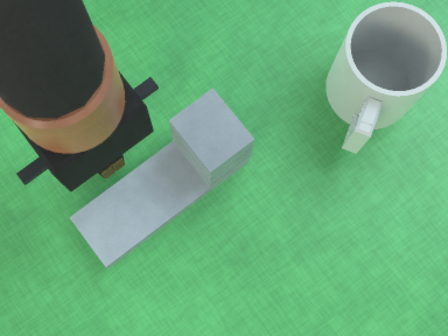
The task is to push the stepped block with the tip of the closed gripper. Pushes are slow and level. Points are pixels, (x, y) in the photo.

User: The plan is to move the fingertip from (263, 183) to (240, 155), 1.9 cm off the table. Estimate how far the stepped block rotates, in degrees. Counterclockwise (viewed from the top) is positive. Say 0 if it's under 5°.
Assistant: 9
